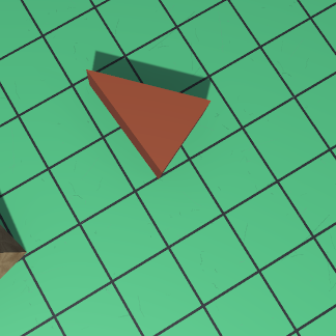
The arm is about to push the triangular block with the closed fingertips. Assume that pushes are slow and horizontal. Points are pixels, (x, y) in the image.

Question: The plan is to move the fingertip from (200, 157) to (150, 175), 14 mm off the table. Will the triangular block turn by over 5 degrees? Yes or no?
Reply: Yes

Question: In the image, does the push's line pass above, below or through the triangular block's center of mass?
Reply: Below it

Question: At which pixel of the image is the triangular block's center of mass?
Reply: (151, 119)
